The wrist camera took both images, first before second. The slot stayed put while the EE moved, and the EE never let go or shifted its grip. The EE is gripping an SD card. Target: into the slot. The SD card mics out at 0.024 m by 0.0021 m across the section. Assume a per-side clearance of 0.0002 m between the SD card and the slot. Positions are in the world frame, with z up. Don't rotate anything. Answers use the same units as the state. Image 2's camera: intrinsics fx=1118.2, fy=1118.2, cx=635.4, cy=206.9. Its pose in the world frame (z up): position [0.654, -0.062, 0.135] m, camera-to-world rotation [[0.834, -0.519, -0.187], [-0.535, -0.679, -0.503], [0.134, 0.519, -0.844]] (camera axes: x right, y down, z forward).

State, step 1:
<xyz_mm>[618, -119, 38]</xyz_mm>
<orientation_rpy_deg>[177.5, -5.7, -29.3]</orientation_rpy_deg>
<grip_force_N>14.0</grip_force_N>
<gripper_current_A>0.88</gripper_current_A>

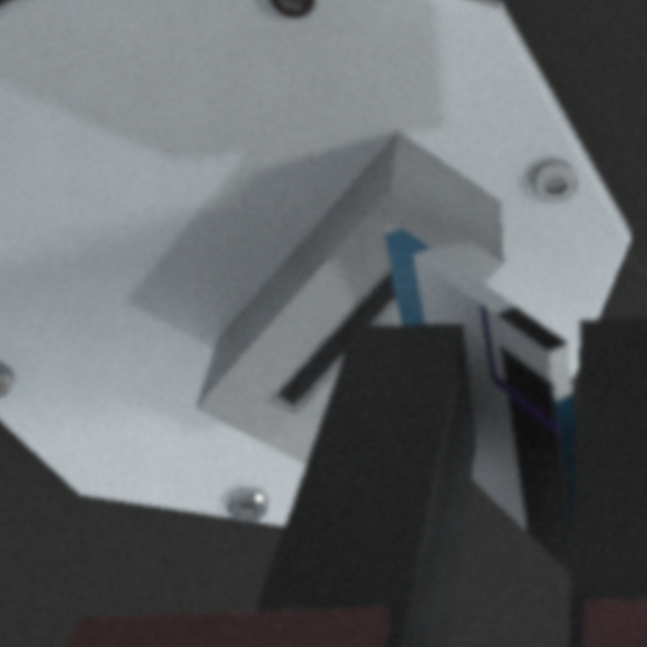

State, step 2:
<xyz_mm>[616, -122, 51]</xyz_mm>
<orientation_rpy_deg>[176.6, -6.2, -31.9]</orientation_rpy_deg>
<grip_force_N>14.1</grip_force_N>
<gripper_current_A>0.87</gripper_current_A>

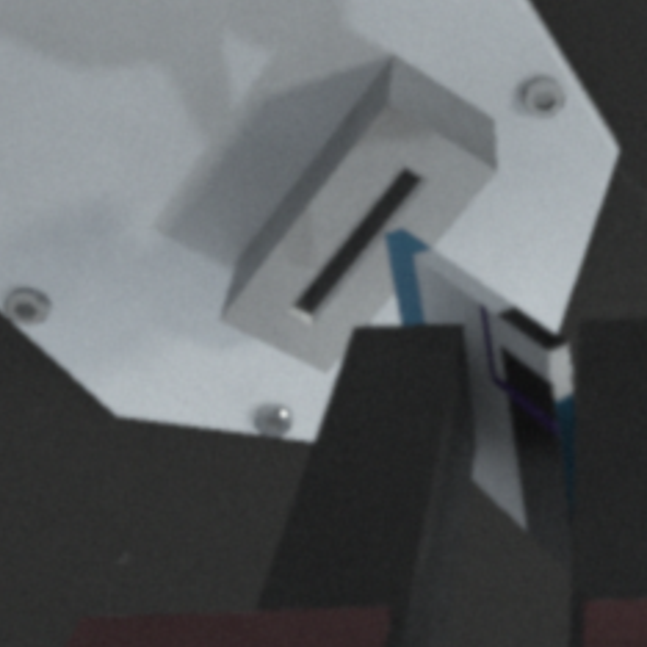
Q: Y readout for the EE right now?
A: -122
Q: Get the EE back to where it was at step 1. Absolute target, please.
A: [618, -119, 38]
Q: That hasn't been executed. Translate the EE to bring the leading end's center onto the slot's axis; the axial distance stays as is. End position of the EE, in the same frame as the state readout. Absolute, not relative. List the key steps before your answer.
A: Now at [616, -122, 51]
Move by [-7, 3, 0]
x: 616 - 7 = 609
y: -122 + 3 = -119
z: 51 + 0 = 51
Answer: [609, -119, 51]
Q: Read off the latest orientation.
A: [176.6, -6.2, -31.9]
